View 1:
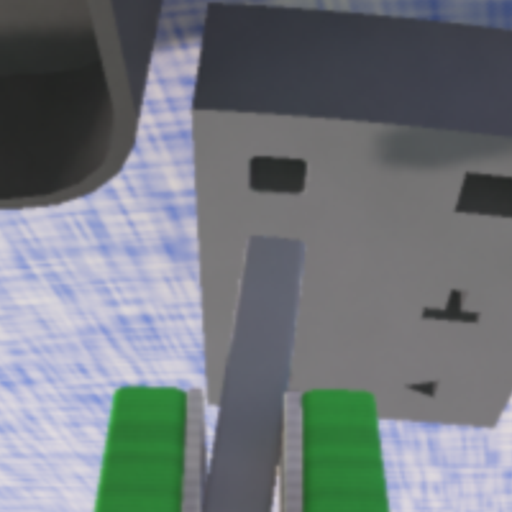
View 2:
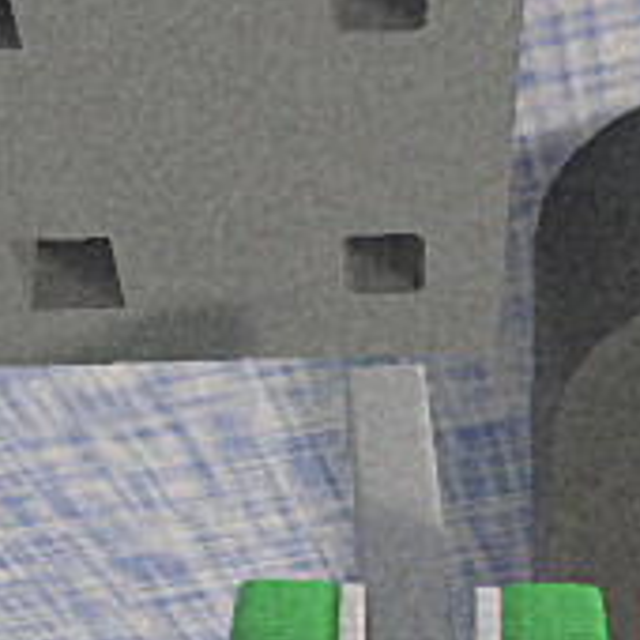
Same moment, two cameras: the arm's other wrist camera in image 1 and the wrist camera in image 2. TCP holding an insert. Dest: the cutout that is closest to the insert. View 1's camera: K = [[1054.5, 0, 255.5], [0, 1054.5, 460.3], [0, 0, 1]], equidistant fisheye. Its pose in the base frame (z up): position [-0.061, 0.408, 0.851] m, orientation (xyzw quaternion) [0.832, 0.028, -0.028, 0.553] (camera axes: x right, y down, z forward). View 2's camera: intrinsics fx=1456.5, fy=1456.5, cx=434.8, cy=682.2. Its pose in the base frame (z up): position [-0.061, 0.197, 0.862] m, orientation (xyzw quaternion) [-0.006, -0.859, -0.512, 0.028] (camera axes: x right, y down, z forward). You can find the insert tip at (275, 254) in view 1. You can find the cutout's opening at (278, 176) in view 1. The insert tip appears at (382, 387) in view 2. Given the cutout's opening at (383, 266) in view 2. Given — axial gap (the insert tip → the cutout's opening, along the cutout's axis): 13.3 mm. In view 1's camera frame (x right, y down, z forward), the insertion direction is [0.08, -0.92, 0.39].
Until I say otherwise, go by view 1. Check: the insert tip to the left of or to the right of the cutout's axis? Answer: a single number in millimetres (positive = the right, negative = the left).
0.5
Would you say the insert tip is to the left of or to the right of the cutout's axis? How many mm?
0.5 mm right
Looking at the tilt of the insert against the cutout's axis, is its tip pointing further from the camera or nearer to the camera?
further
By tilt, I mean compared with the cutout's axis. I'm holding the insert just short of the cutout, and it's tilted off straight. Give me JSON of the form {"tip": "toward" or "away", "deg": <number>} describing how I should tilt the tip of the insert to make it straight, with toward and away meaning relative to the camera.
{"tip": "toward", "deg": 5}
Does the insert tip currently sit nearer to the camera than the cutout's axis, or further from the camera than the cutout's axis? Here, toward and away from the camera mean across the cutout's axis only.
nearer
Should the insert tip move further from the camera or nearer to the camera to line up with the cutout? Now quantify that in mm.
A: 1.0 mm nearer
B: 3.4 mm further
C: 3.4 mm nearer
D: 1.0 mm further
D
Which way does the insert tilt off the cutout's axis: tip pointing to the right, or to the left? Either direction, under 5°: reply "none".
none
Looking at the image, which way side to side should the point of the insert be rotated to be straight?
Left
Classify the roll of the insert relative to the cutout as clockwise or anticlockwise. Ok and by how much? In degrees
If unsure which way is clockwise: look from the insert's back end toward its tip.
0°
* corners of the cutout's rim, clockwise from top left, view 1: (250, 156), (308, 160), (304, 195), (249, 191)
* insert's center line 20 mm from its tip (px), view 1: (255, 389)
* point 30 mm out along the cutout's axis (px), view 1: (261, 376)
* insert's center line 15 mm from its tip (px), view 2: (398, 535)
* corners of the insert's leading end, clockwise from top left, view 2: (340, 365), (424, 359), (423, 407), (343, 413)
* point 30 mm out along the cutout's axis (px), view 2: (396, 537)
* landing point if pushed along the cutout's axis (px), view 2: (377, 274)
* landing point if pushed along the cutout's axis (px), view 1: (282, 171)
